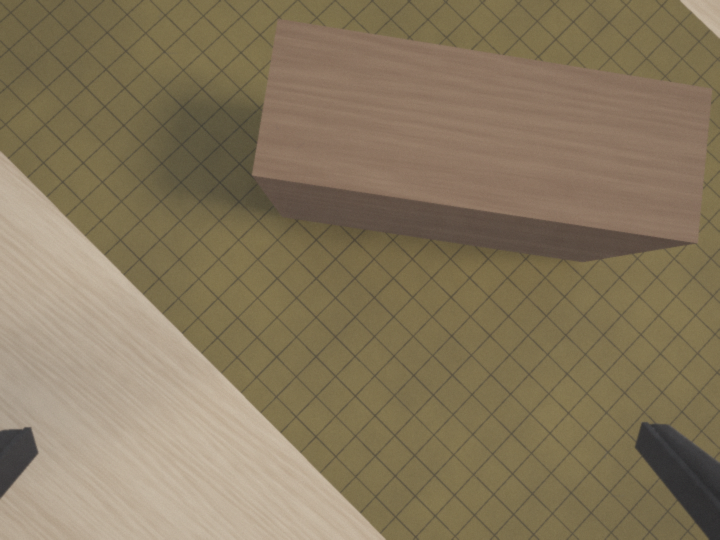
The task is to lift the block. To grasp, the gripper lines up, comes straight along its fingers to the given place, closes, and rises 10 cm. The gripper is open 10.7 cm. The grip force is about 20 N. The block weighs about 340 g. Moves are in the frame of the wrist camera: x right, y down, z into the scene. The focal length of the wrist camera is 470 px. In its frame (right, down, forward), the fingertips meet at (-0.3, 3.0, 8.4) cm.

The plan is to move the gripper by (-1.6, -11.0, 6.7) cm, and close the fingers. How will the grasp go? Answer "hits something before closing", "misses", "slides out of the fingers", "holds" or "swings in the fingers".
misses

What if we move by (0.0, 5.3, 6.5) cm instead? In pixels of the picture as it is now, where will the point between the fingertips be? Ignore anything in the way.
(350, 530)

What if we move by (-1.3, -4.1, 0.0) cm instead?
(267, 205)

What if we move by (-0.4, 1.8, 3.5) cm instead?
(331, 460)

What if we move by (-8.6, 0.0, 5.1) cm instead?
(49, 373)

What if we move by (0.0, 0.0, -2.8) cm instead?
(334, 522)

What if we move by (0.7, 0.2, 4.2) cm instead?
(374, 389)

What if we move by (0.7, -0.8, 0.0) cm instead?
(381, 389)
